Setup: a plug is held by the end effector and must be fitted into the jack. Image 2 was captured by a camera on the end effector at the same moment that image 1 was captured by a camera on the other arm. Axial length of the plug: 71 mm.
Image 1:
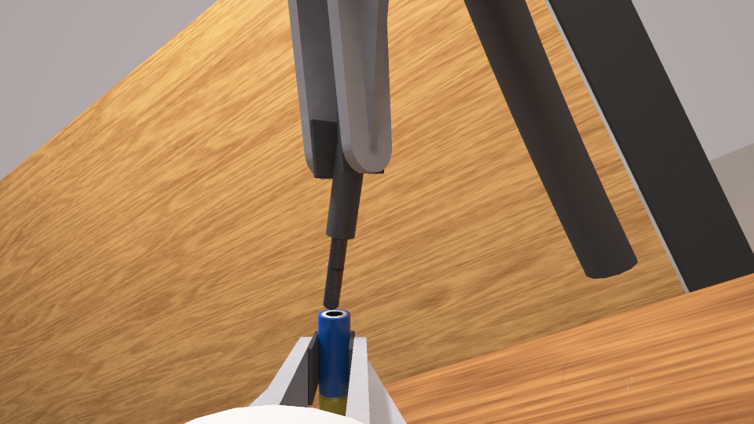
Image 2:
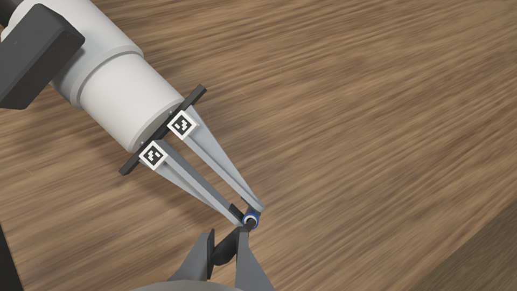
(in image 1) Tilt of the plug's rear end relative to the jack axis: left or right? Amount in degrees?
7° right
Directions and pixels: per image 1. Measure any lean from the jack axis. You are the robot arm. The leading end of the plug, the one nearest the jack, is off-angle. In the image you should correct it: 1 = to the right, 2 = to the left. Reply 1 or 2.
1
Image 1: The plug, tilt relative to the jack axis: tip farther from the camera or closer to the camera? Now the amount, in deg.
8° farther
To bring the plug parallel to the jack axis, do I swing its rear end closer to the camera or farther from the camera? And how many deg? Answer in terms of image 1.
8° farther
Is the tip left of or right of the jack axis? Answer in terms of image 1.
left
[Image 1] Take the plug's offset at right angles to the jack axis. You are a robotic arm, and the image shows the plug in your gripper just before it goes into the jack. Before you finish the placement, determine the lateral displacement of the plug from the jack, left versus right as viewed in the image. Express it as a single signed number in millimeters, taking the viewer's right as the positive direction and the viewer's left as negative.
-1.5 mm
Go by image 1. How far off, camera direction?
1.4 mm too far from the camera.
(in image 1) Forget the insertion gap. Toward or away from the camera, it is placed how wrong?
Too far away from the camera
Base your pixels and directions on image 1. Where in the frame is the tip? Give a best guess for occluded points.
[330, 307]
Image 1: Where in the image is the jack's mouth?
[334, 313]
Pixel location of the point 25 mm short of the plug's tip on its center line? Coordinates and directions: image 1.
[338, 247]
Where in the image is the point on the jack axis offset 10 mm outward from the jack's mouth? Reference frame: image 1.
[334, 289]
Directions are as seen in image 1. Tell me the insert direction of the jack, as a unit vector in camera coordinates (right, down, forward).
[0.00, 1.00, 0.06]
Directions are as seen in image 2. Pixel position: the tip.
[252, 222]
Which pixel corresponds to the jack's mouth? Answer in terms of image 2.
[250, 221]
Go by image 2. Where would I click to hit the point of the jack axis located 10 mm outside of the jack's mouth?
[249, 225]
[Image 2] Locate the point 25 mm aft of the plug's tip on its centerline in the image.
[243, 232]
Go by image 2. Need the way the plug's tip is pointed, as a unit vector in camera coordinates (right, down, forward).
[0.27, -0.02, 0.96]
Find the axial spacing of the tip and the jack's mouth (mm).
2.3
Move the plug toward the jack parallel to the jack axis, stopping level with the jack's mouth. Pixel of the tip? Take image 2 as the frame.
[253, 221]
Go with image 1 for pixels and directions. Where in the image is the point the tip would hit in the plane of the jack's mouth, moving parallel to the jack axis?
[330, 312]
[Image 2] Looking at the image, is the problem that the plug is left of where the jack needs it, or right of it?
It's right of it.
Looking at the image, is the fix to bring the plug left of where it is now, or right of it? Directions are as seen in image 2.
The fix is to bring it left.
